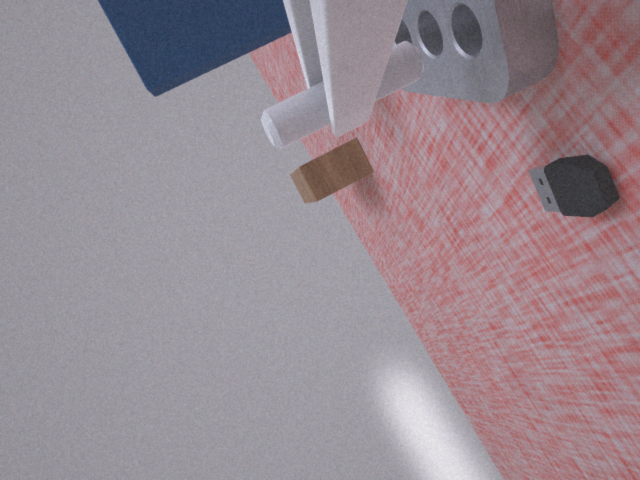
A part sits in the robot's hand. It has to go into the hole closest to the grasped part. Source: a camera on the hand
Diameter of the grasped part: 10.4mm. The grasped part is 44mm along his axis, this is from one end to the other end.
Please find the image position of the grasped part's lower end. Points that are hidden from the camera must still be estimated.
[416, 58]
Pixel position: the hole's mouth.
[464, 31]
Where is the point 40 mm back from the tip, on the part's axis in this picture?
[280, 126]
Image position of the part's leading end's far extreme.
[410, 60]
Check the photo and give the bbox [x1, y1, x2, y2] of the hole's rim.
[449, 5, 480, 56]
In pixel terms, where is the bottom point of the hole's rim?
[473, 56]
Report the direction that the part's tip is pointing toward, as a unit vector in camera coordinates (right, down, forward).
[0.88, -0.47, 0.12]
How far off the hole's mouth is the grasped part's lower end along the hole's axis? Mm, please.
14.4 mm
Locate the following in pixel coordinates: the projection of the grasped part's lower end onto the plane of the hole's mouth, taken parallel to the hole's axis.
[462, 35]
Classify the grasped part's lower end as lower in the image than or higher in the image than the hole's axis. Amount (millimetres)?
Lower, 0.6 mm
